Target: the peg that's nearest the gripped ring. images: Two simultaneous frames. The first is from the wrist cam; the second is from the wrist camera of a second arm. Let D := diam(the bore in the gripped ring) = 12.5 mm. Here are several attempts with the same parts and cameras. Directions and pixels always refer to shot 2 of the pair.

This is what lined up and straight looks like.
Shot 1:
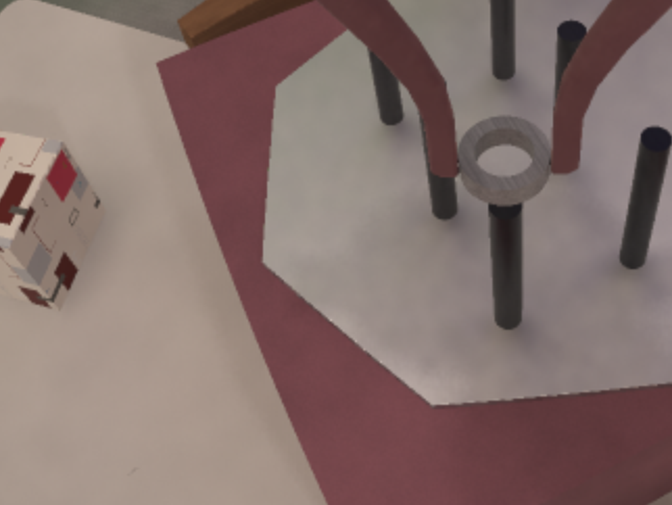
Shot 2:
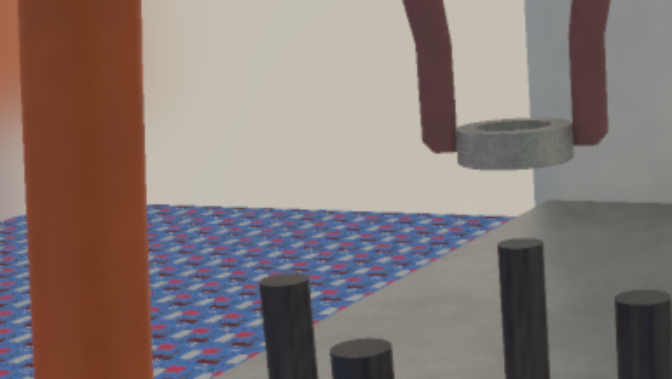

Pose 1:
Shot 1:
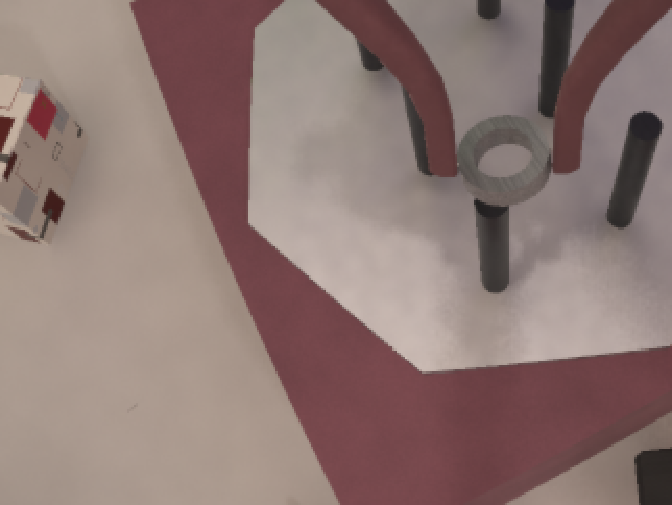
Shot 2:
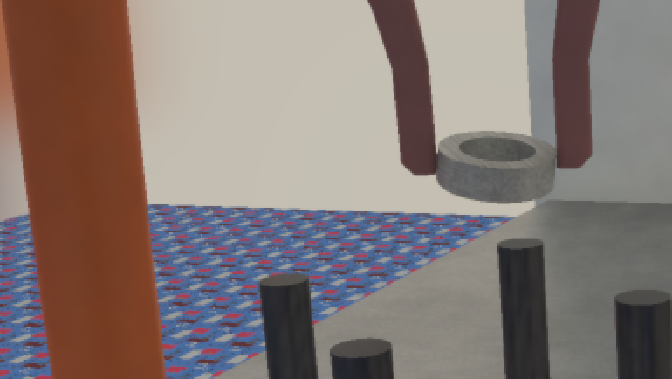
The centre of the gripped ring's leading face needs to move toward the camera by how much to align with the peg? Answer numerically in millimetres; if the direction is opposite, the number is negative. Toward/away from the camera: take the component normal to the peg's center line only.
-3
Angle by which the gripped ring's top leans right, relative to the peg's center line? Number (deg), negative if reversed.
6.8

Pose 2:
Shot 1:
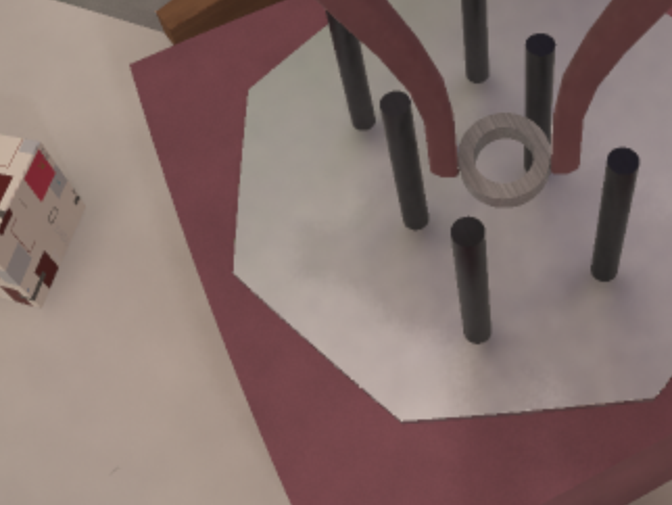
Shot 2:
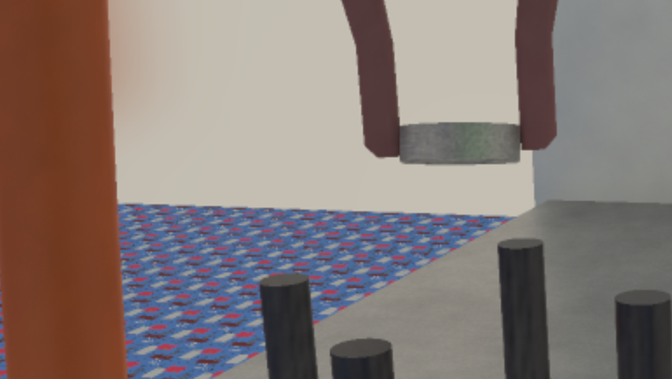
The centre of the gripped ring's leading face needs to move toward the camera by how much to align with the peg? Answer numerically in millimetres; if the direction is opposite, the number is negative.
-7
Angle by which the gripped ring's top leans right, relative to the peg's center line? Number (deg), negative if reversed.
3.0

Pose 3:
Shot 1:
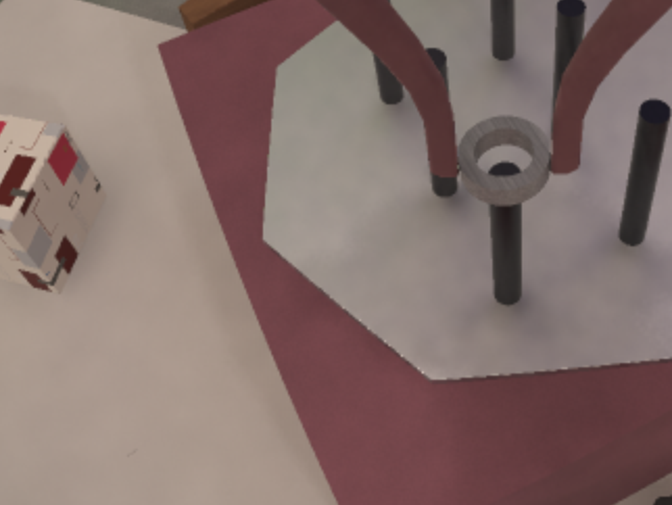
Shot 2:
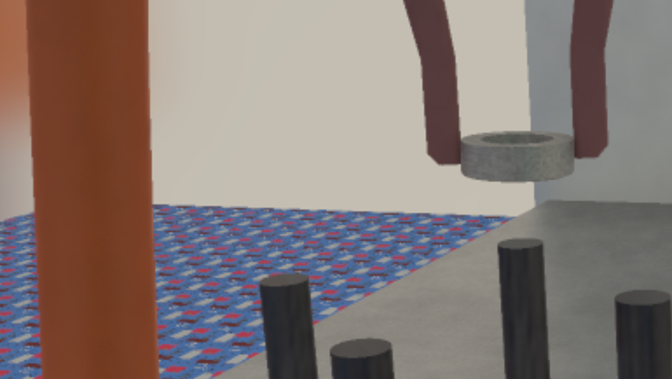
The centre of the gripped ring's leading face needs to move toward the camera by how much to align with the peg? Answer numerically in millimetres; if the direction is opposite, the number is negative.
6
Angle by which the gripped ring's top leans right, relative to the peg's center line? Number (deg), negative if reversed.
2.4
